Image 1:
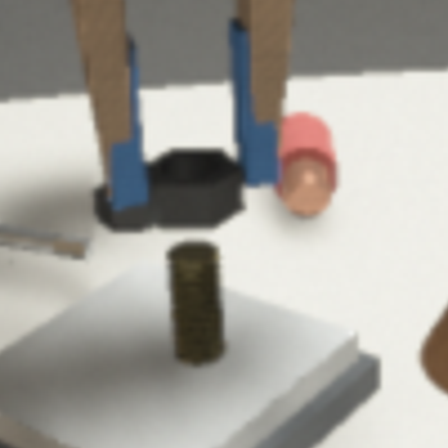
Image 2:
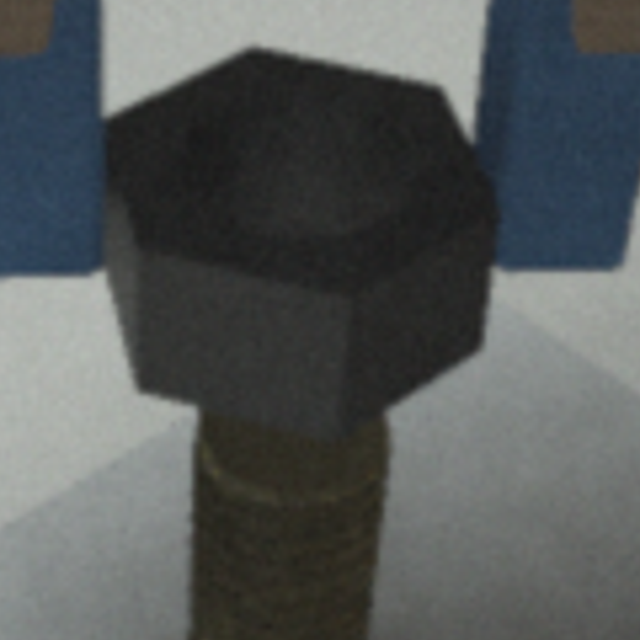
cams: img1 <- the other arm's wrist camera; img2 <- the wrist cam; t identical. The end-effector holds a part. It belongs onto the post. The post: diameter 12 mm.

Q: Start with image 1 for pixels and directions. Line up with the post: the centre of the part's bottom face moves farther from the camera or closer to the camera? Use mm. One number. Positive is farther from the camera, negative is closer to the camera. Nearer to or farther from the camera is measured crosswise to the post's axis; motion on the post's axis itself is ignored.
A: -0.4
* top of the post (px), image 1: (192, 251)
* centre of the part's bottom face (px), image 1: (193, 210)
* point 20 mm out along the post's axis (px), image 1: (187, 166)
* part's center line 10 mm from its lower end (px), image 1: (190, 167)
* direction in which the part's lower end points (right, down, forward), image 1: [0.03, 0.84, 0.54]
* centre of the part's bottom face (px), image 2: (288, 308)
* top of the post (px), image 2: (293, 426)
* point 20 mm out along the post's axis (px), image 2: (312, 154)
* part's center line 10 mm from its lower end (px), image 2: (297, 165)
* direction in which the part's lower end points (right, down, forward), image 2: [0.00, 0.76, 0.64]
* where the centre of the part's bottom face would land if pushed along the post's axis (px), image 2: (280, 430)
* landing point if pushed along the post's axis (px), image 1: (196, 249)
